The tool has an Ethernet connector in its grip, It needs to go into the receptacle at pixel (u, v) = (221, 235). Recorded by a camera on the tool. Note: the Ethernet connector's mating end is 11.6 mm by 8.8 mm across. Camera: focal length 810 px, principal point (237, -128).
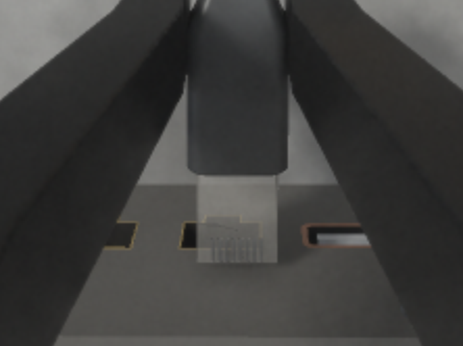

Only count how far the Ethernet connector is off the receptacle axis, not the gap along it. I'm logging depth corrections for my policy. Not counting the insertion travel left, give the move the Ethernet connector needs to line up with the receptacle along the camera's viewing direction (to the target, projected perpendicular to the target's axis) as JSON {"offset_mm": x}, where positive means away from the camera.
{"offset_mm": 7}

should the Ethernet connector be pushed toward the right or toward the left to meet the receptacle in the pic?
toward the left

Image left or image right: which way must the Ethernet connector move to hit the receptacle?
Image left
